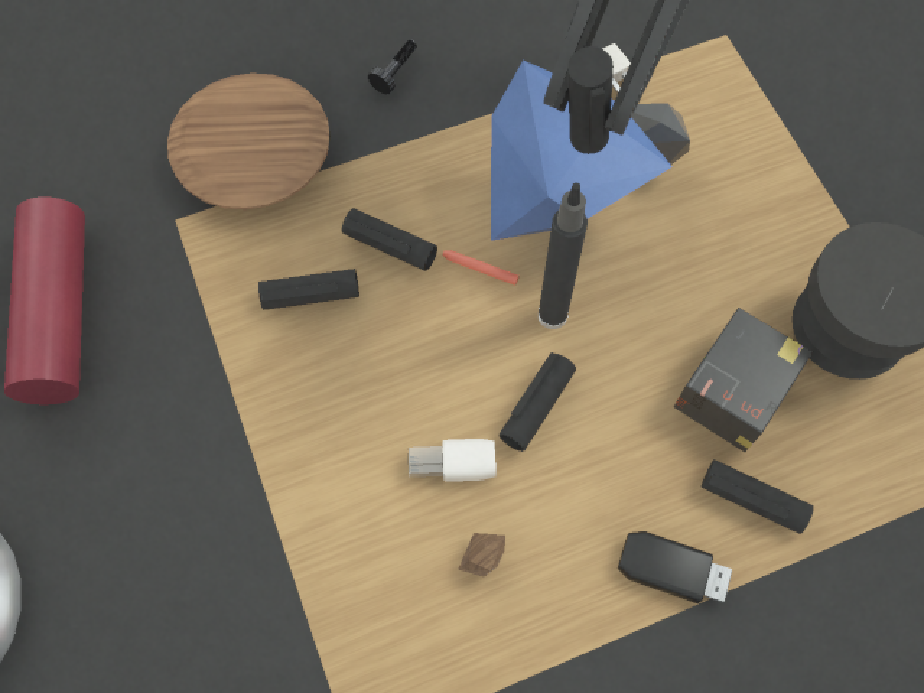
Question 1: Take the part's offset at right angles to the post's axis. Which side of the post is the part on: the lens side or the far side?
the far side

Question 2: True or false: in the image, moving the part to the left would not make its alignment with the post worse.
True

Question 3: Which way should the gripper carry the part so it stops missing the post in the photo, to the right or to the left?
It should carry it to the left.

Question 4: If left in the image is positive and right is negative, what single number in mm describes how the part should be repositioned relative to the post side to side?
+1.3 mm

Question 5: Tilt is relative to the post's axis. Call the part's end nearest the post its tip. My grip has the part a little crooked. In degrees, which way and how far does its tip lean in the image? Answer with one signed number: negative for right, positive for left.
-5°

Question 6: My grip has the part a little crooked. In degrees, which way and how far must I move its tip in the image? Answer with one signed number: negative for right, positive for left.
5°

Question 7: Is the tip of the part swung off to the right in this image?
Yes.

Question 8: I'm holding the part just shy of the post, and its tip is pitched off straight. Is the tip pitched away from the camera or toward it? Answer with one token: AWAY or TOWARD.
AWAY
